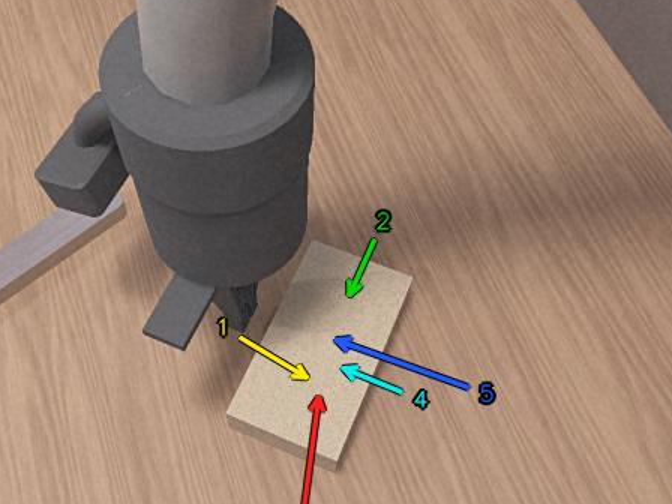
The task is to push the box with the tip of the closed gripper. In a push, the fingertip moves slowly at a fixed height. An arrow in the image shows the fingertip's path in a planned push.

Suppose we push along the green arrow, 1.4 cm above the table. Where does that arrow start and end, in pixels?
From (374, 240) to (349, 294)

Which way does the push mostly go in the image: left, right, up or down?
down

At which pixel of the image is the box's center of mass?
(323, 351)

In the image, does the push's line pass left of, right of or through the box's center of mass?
Through it

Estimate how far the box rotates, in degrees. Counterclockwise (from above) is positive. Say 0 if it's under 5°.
0
